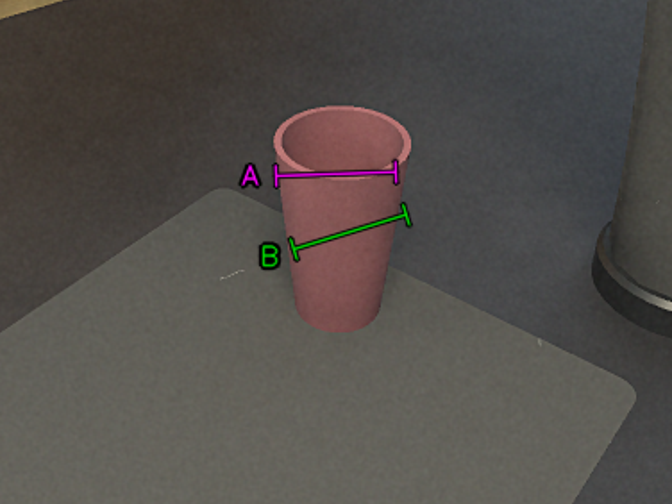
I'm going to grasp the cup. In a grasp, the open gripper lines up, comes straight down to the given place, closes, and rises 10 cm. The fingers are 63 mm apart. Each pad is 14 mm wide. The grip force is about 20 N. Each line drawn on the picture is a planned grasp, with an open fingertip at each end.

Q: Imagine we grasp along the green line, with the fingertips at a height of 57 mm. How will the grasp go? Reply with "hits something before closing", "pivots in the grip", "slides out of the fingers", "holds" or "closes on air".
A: hits something before closing
